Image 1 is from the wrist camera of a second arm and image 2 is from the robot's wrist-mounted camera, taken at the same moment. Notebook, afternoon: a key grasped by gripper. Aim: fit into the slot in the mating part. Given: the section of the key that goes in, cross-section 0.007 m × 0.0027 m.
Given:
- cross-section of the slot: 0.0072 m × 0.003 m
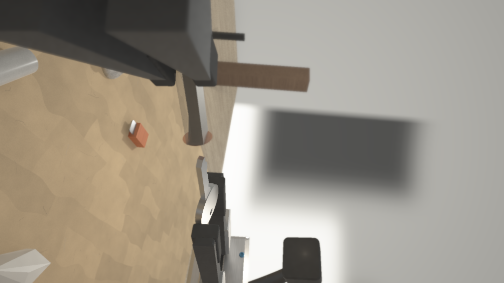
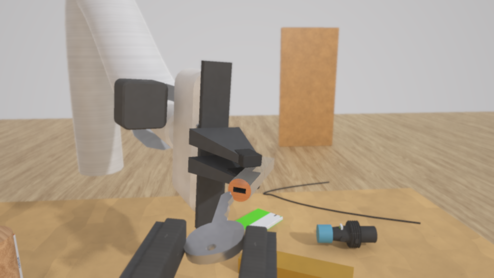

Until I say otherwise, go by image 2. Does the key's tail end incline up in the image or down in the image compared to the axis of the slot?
Down
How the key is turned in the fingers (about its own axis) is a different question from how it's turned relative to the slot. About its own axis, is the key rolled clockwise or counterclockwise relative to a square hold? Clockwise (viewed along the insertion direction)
Counterclockwise
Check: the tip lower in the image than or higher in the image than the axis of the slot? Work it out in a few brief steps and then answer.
Tip at x=229, y=193, slot at x=239, y=190
Gap along the axis ≈ 9.7 mm
Pushed straight in, it lands at x=235, y=187
Its miss has a component of 2.0 px up in the image
Scale that way ≈ 1.78 px/mm
Offset = 2.0 / 1.78 = 1.1 mm
So: Higher
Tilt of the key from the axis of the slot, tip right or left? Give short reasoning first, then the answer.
Tip at x=229, y=193
50 mm back along its center line: x=212, y=251
If it were straight, that would be at x=183, y=239
The difference has a component of 26.9 px right
At about 2.51 px/mm, that's 26.9 / 2.51 = 10.7 mm
Its tail end leans asin(10.7 / 50) = 12° that way, so its tip points left
So: Left
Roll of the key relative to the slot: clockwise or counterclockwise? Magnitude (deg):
Counterclockwise, 15°
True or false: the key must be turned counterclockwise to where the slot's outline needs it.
False
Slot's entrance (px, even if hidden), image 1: x=197, y=137
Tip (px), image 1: x=201, y=157
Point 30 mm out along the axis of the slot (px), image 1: x=204, y=186
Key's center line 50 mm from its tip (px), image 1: x=208, y=211
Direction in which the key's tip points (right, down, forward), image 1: [0.05, -0.67, -0.74]
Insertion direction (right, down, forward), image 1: [0.00, -0.82, -0.58]
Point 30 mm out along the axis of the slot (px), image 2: x=219, y=212
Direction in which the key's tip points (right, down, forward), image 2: [0.07, -0.27, 0.96]
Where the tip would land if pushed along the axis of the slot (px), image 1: x=198, y=140
